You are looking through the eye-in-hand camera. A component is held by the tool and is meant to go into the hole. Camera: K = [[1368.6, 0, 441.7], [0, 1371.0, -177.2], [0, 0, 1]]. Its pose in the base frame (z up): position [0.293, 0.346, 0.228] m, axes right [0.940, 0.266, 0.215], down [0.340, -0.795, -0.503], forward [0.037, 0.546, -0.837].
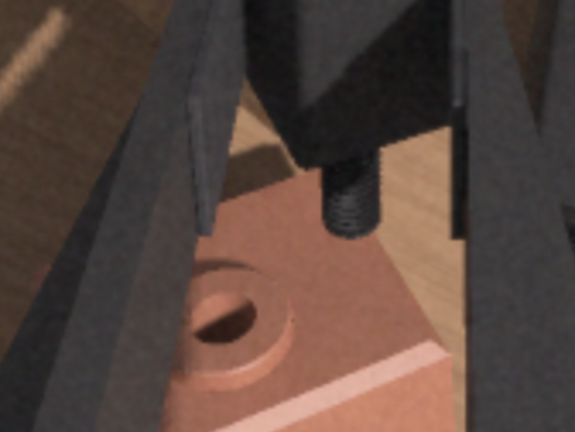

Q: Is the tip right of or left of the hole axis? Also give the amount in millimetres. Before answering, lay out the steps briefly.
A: Tip at (351, 219), hole at (222, 318)
Gap along the axis ≈ 11.7 mm
Pushed straight in, it lands at (357, 284)
Its miss has a component of 138.5 px right
Scale that way ≈ 7.56 px/mm
Offset = 138.5 / 7.56 = 18.3 mm
Final answer: Right, 18.3 mm

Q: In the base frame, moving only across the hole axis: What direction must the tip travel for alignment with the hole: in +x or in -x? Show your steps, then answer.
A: Move right ≈ -18.3 mm, along [0.88, 0.44, 0.15]
Move away from the camera ≈ -1.7 mm, along [-0.30, 0.78, -0.54]
x: -18.3 × 0.88 + -1.7 × -0.3 = -15.6 mm
Final answer: -x

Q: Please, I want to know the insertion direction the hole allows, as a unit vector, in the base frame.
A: [0.36, -0.44, -0.83]

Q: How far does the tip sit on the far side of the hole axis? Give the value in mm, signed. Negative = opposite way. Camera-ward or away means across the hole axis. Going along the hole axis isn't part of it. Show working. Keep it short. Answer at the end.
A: Tip at (351, 219), hole at (222, 318)
Gap along the axis ≈ 11.7 mm
Pushed straight in, it lands at (357, 284)
Its miss has a component of 9.6 px away from the camera
Scale that way ≈ 5.68 px/mm
Offset = 9.6 / 5.68 = 1.7 mm
Final answer: +1.7
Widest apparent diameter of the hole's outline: 69 px
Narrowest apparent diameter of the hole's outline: 50 px
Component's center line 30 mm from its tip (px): (347, 34)
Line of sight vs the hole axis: 44°
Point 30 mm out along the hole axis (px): (194, 142)
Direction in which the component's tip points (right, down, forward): [-0.01, 0.88, 0.47]
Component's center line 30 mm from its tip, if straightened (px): (333, 33)
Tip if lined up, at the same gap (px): (212, 252)
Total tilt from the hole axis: 3°
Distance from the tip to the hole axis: 18.4 mm
